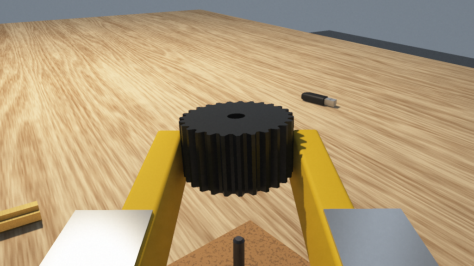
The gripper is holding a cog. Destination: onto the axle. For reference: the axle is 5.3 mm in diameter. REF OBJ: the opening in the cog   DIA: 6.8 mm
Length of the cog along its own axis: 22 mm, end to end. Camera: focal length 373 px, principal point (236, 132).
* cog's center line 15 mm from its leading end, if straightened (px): (238, 135)
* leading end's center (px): (238, 169)
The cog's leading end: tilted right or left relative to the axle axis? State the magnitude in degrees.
1.8 deg right
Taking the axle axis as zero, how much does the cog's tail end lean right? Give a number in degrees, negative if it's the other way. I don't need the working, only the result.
-1.8
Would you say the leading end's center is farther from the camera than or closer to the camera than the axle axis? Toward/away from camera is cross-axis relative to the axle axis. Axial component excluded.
closer
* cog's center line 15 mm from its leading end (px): (236, 134)
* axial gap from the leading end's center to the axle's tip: 37 mm
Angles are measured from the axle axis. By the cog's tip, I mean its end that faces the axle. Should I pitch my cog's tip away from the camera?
Yes.
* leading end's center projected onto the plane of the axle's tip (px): (238, 243)
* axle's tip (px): (238, 238)
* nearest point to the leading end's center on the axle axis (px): (238, 165)
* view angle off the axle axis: 49.5 deg
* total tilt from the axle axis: 5.0 deg
